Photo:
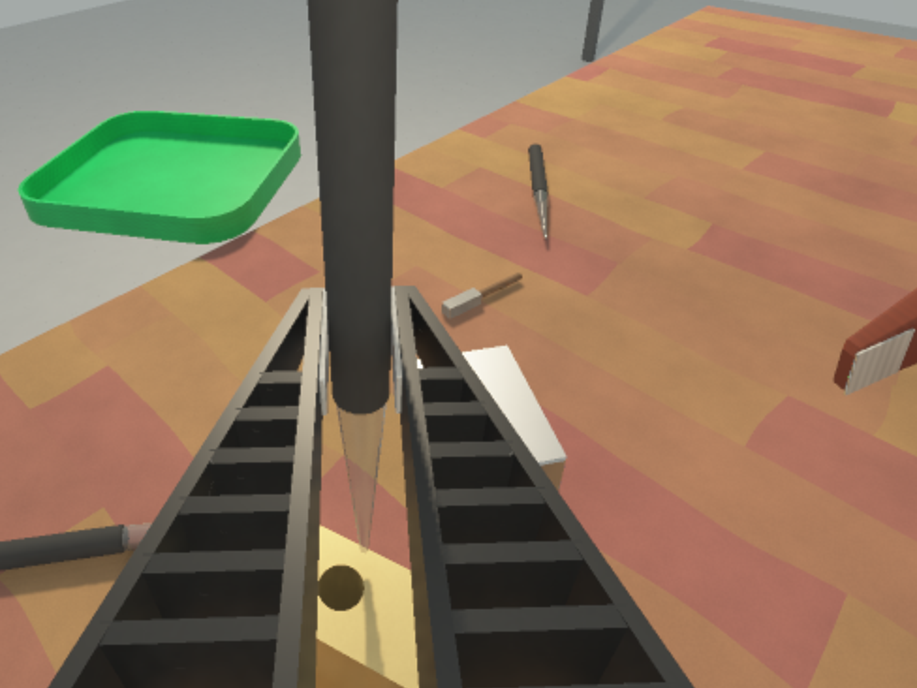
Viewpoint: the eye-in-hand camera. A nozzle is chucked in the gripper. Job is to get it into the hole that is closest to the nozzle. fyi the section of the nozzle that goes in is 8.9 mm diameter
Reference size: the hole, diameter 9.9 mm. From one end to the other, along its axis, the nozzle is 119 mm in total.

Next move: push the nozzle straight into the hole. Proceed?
Not yet. Tilt the nozzle's rear end 4° right, pivoting on its tip. Move the nozzle 4.3 mm left and 6.9 mm towards the camera. Then guide it straight in.
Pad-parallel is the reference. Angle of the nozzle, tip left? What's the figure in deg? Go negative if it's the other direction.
0
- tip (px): (364, 549)
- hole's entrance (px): (341, 587)
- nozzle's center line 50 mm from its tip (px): (361, 396)
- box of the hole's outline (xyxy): [317, 564, 364, 611]
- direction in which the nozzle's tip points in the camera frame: [0.00, 0.78, 0.63]
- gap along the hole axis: 3.8 mm
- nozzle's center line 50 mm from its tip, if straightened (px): (380, 399)
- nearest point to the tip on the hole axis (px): (341, 578)
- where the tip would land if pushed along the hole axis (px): (363, 557)
